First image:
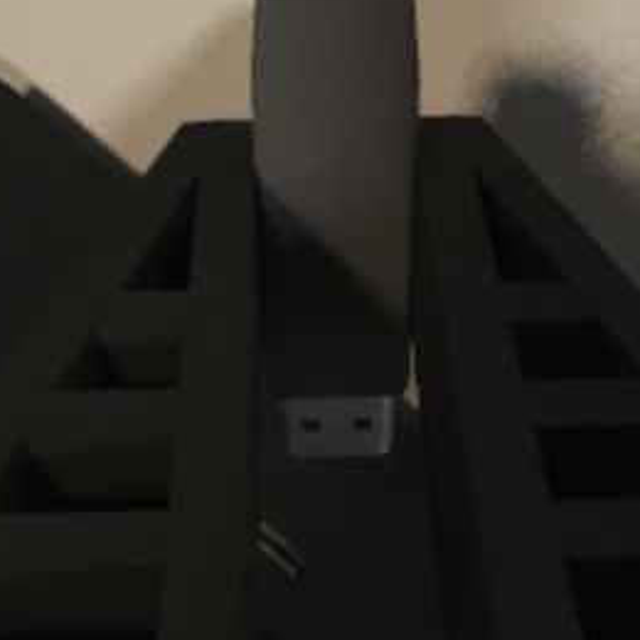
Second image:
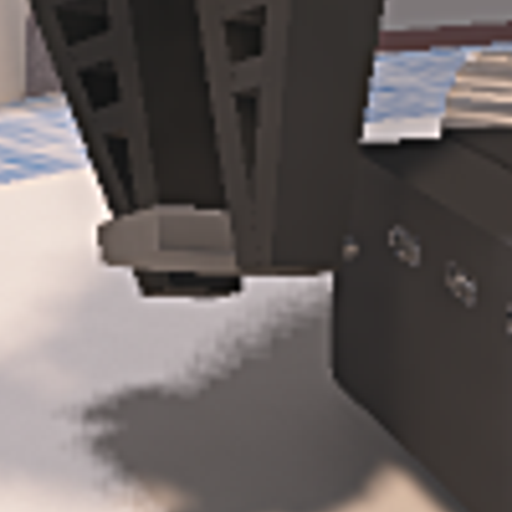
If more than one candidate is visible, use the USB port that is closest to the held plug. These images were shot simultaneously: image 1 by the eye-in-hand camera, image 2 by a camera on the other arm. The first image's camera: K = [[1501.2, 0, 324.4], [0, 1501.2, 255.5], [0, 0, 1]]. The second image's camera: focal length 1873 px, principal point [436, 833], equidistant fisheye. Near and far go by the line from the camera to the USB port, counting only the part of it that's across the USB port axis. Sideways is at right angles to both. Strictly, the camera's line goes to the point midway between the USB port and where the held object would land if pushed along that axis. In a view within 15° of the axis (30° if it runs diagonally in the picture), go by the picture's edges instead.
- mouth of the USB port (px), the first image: [267, 539]
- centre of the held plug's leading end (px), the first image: [336, 446]
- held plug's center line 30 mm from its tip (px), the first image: [334, 92]
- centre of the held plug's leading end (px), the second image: [331, 253]
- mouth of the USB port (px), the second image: [405, 245]
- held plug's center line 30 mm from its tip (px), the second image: [173, 239]
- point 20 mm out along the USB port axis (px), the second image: [257, 258]
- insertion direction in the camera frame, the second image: [0.92, -0.18, 0.34]
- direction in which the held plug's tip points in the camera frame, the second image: [0.56, -0.19, 0.81]
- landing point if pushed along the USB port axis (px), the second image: [408, 246]
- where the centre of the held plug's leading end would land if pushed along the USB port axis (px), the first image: [259, 532]
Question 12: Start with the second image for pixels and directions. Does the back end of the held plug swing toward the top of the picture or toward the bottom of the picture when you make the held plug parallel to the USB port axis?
down
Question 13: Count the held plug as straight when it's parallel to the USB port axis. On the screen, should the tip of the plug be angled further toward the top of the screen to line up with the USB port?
Yes
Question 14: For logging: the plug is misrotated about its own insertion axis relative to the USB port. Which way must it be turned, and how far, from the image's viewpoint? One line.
clockwise 25.1 degrees
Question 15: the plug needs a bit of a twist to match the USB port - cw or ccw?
cw
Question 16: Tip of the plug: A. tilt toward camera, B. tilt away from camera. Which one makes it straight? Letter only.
A
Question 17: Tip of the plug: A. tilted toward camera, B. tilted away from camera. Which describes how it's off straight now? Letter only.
B
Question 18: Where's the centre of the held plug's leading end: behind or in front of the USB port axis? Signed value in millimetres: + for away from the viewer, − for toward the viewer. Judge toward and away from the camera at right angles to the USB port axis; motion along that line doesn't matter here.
-0.7
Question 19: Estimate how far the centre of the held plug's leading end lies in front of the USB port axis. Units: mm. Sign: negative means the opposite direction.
0.7
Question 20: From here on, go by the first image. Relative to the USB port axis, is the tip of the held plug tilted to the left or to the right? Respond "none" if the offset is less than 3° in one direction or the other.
right
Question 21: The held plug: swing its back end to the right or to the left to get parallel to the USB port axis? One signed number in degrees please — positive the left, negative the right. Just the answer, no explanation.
-29.3
